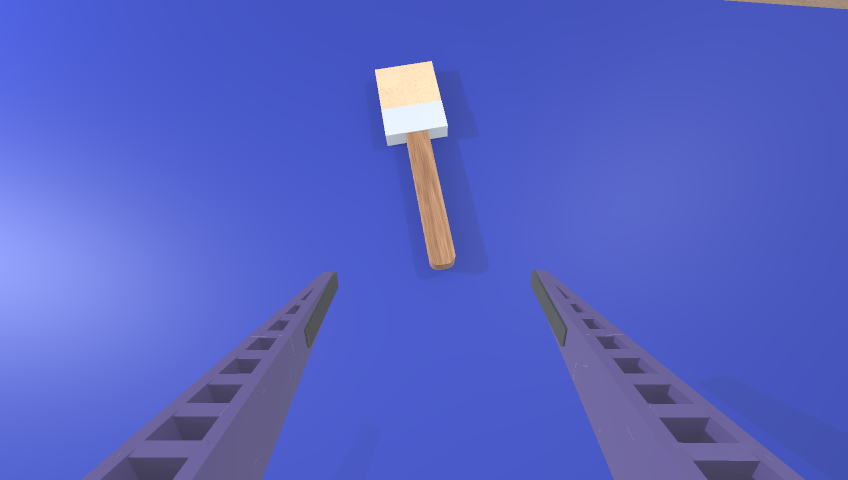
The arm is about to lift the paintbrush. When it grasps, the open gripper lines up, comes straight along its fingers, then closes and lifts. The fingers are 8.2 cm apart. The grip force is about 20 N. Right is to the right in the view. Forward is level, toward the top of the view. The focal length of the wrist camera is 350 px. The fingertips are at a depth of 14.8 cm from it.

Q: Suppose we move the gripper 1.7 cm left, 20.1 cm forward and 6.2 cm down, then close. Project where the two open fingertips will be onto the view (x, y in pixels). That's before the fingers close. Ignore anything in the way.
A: (358, 55) and (461, 53)

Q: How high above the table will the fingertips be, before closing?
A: 3.1 cm

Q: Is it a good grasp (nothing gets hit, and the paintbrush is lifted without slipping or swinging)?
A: No

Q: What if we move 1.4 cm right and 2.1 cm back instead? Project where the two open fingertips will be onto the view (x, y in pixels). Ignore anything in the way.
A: (367, 329) and (572, 328)
